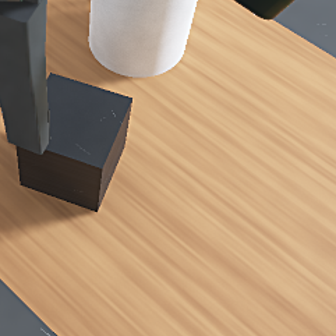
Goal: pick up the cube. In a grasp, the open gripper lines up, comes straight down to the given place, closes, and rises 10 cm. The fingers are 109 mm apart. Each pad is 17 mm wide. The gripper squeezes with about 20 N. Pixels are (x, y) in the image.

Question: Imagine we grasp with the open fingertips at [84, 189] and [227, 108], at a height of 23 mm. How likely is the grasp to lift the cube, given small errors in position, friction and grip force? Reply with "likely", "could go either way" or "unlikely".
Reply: unlikely
